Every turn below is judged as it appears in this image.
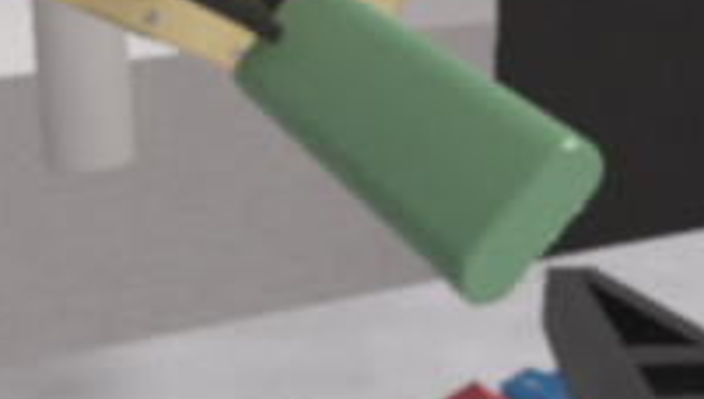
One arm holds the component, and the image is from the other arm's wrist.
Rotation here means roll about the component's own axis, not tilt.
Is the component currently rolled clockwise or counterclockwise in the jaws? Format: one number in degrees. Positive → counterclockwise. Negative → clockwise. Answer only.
-13
